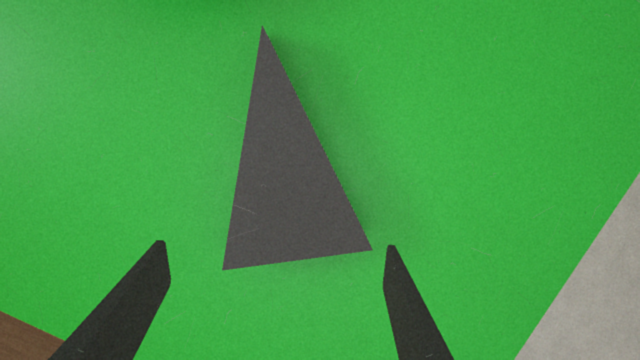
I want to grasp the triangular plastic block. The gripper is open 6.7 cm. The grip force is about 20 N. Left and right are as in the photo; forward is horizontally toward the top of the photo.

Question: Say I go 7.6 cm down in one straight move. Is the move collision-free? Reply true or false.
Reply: false
